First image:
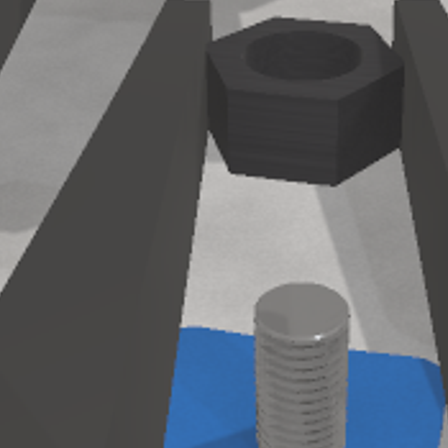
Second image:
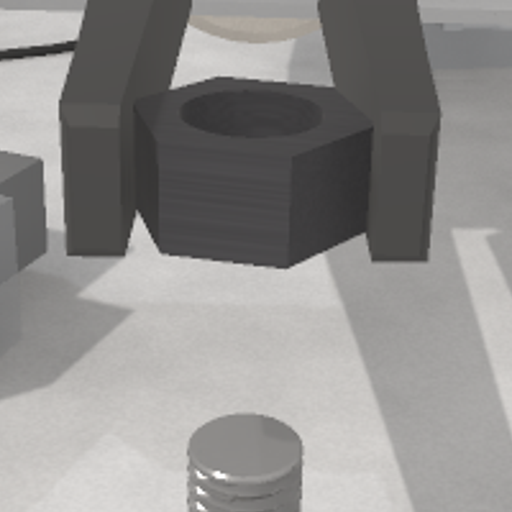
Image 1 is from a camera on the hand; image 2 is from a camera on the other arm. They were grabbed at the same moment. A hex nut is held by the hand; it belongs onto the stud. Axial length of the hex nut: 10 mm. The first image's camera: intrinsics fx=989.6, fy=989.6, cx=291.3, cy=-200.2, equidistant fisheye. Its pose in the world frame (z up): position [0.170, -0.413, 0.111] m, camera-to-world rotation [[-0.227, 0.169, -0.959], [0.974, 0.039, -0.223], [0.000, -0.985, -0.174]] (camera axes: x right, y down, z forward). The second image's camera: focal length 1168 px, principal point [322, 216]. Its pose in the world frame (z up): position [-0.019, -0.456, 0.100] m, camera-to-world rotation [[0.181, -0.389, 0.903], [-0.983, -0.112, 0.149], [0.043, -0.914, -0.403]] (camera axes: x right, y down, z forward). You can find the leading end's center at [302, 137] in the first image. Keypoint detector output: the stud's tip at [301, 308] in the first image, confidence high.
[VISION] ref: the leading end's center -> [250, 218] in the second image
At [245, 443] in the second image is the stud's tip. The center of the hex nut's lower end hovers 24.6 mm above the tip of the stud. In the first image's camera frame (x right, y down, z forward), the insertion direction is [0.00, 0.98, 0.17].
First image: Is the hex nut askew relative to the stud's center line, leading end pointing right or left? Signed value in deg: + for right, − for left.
0.0

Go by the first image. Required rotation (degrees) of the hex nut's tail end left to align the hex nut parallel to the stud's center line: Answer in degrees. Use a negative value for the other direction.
0.0
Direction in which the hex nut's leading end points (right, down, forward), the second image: [-0.04, 0.91, 0.40]
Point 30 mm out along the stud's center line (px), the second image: [251, 163]
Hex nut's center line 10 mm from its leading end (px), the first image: [303, 56]
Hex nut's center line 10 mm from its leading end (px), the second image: [252, 114]

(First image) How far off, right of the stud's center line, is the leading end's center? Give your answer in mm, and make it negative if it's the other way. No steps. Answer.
0.0
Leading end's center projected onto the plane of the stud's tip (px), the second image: [245, 443]
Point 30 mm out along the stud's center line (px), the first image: [303, 94]
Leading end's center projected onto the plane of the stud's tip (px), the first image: [301, 308]
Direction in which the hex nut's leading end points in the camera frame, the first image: [0.00, 0.98, 0.17]
